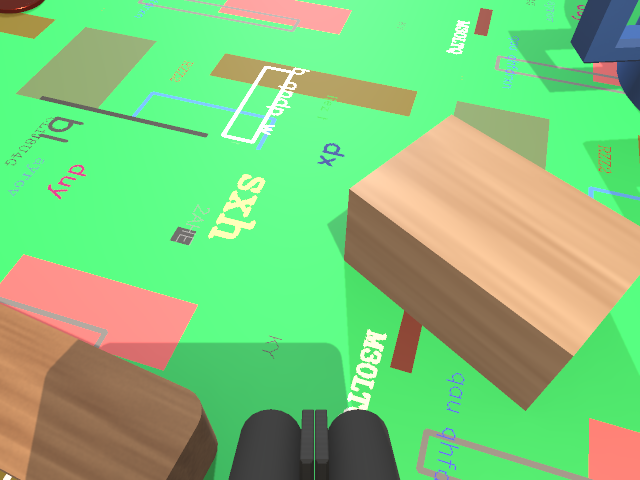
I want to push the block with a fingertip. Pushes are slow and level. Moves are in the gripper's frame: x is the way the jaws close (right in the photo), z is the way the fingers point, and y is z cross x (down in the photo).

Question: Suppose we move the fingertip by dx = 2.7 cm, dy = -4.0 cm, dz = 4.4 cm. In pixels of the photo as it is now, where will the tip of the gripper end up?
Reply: (416, 212)

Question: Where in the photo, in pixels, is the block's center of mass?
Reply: (485, 252)

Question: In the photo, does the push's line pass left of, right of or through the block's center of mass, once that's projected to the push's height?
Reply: Left of it

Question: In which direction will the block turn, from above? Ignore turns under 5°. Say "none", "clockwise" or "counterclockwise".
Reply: clockwise
